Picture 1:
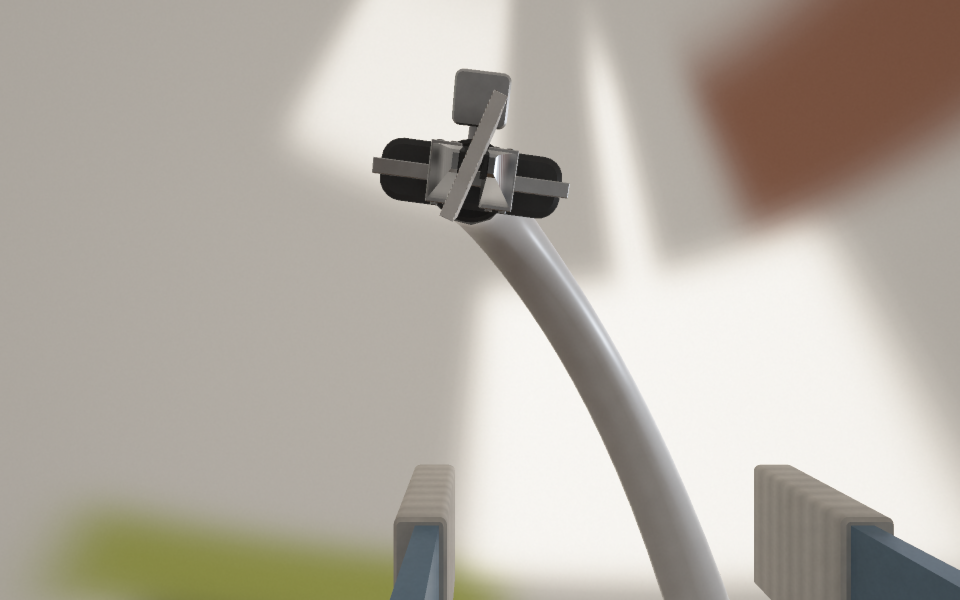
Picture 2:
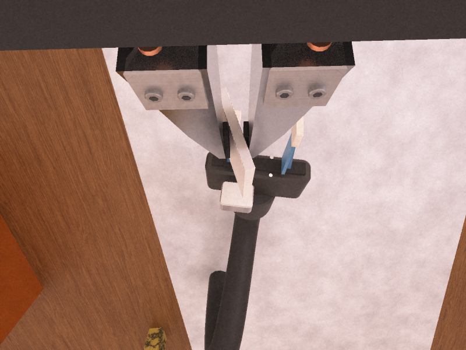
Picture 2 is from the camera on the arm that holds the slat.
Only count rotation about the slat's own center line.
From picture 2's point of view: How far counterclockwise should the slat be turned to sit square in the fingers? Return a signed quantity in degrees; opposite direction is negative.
-17
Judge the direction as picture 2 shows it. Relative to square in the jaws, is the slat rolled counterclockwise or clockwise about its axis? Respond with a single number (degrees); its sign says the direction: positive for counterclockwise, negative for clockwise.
17
